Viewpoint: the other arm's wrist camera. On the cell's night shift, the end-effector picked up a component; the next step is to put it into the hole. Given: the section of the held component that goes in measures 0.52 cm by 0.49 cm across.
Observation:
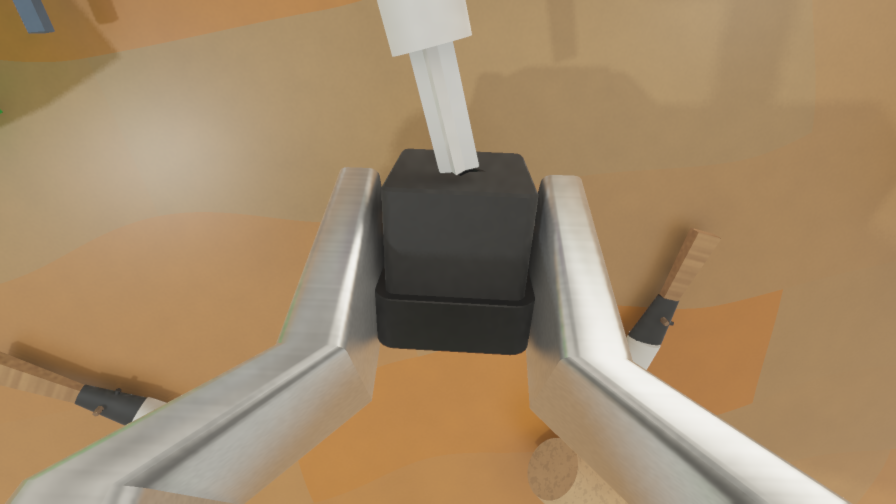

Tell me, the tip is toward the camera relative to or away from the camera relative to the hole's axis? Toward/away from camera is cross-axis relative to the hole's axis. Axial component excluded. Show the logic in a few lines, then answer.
Tip at (460, 168), hole at (461, 168)
Gap along the axis ≈ 1.8 mm
Pushed straight in, it lands at (459, 181)
Its miss has a component of 13.8 px toward the camera
Scale that way ≈ 2.24 px/mm
Offset = 13.8 / 2.24 = 6.2 mm
=> Toward

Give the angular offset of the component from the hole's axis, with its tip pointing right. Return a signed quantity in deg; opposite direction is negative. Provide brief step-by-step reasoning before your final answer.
Tip at (460, 168)
10 mm back along its center line: (441, 86)
If it were straight, that would be at (464, 83)
The difference has a component of 22.8 px left
At about 8.59 px/mm, that's 22.8 / 8.59 = 2.7 mm
Its rear end leans asin(2.7 / 10) = 16° that way, so its tip points right
=> 16

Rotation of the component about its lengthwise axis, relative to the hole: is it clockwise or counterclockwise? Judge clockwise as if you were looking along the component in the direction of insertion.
Clockwise
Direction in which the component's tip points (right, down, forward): [0.23, 0.86, 0.45]
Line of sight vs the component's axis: 74°
